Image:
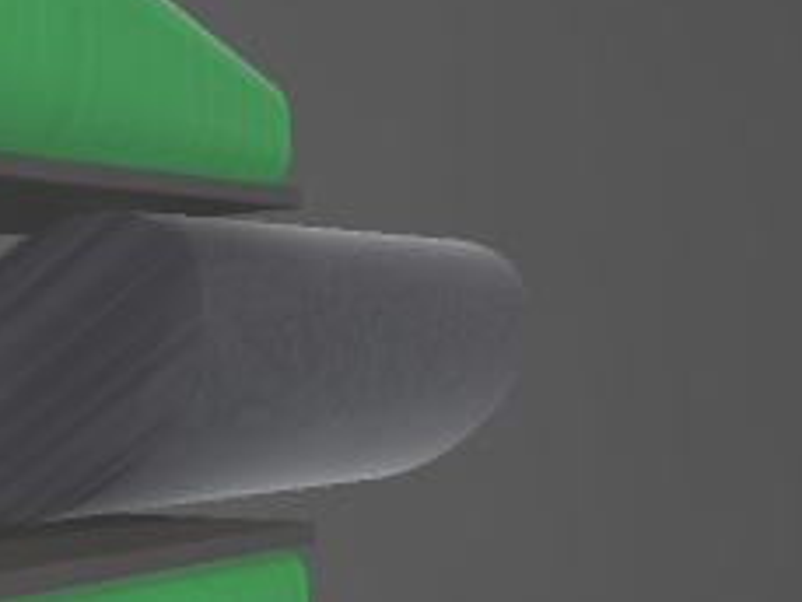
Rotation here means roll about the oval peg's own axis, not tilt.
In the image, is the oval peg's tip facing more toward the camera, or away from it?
away
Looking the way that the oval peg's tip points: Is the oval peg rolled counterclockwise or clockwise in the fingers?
counterclockwise
